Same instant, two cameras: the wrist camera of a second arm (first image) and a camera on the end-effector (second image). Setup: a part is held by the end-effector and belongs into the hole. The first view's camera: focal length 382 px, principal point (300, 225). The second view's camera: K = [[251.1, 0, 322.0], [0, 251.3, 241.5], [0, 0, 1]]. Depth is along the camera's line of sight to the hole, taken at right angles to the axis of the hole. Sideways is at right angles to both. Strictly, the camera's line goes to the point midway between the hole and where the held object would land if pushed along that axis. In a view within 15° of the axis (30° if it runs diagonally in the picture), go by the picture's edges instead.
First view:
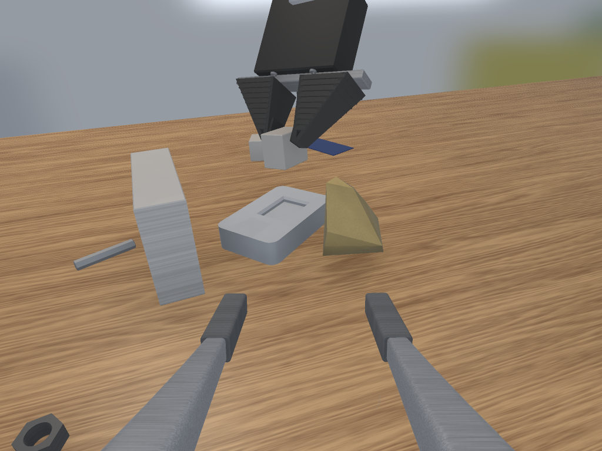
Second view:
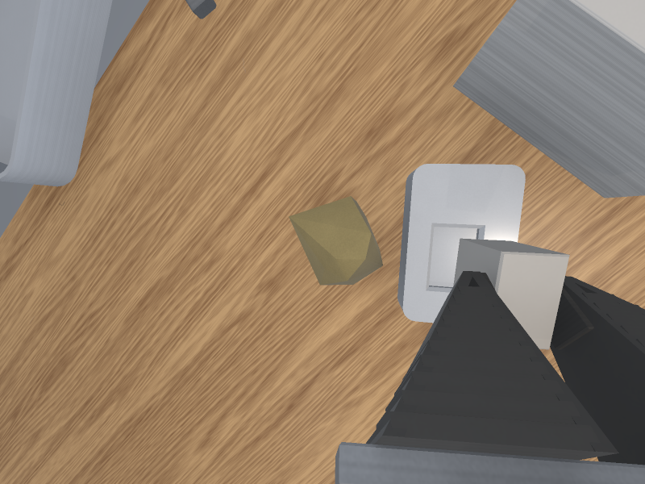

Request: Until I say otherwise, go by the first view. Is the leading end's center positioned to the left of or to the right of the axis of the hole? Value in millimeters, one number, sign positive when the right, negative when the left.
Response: +4

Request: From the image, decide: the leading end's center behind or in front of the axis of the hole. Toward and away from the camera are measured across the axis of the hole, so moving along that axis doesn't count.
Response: in front

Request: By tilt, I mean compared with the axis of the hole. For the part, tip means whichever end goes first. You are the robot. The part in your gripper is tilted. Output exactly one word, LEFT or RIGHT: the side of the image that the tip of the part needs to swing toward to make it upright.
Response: LEFT

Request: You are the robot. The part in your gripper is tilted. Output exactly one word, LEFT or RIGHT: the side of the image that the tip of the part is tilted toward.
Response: RIGHT

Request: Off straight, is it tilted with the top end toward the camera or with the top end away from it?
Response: Top away

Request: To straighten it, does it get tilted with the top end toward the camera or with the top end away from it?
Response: Top toward
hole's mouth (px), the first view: (283, 207)
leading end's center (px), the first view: (286, 164)
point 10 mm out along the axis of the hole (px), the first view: (283, 196)
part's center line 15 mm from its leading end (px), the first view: (284, 143)
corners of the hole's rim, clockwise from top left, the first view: (259, 213), (283, 197), (306, 202), (283, 219)
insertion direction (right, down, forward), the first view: [0.03, 0.87, 0.49]
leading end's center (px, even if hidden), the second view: (478, 276)
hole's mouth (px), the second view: (454, 258)
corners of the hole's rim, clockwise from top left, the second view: (435, 226), (481, 228), (474, 290), (429, 287)
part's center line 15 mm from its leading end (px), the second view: (504, 290)
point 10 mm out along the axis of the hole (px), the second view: (462, 262)
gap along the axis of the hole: 37 mm
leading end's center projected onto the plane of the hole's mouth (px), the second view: (445, 259)
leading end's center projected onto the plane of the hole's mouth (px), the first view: (289, 208)
